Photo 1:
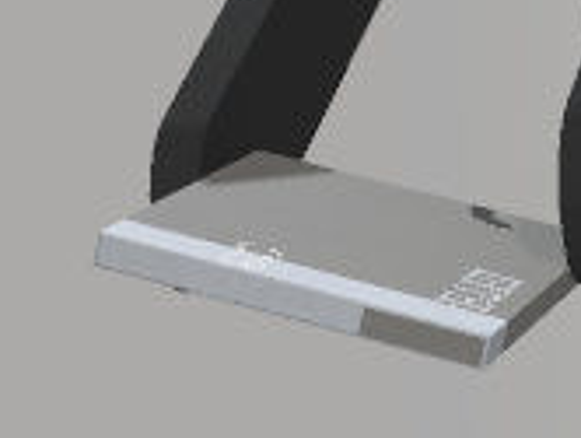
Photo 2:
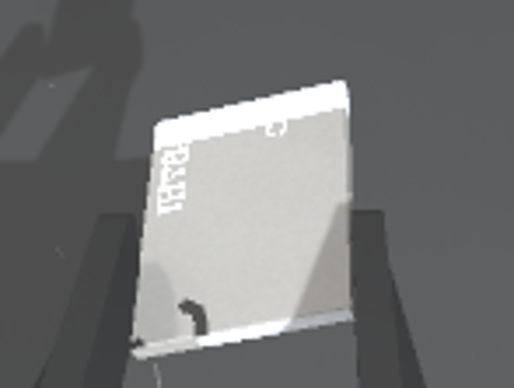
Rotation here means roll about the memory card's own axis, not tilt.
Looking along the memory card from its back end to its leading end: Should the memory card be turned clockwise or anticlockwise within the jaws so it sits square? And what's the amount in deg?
16 degrees clockwise
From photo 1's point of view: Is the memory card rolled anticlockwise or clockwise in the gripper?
clockwise
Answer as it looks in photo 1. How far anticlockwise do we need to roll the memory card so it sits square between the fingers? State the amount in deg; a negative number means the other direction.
+16
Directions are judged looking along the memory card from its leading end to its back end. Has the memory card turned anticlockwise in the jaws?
no
